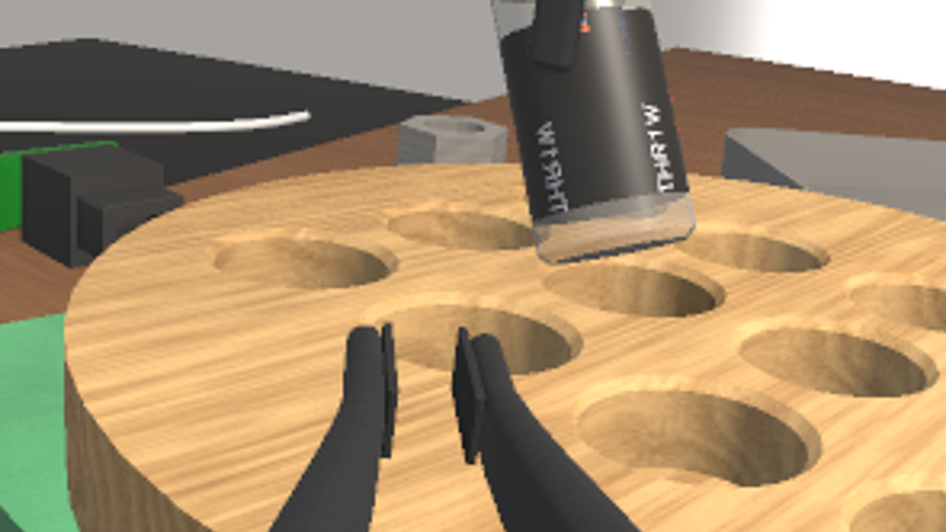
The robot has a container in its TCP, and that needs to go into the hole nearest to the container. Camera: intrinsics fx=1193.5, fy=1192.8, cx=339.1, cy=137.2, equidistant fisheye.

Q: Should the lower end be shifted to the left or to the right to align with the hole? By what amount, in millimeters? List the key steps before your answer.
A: Lower end at (618, 251), hole at (631, 282)
Gap along the axis ≈ 7.9 mm
Pushed straight in, it lands at (613, 287)
Its miss has a component of 16.4 px to the left
Scale that way ≈ 4.7 px/mm
Offset = 16.4 / 4.7 = 3.5 mm
=> 3.5 mm right
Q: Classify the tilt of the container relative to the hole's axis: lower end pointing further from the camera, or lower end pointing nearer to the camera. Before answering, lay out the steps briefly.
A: If it were straight, the container would be seen about 74° from end-on
It's seen about 93° from end-on
Its back end leans 93 - 74 = 19° further from the camera, so its lower end points nearer to the camera
=> nearer
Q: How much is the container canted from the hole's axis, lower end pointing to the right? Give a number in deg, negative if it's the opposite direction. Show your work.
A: Lower end at (618, 251)
30 mm back along its center line: (592, 111)
If it were straight, that would be at (636, 109)
The difference has a component of 44.7 px to the left
At about 4.81 px/mm, that's 44.7 / 4.81 = 9.3 mm
Its back end leans asin(9.3 / 30) = 18° that way, so its lower end points to the right
=> 18
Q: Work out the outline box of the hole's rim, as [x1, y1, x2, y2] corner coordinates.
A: [544, 255, 716, 313]
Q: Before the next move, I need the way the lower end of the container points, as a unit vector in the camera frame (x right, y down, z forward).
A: [0.15, 0.97, -0.19]
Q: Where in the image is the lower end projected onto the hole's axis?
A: (635, 247)
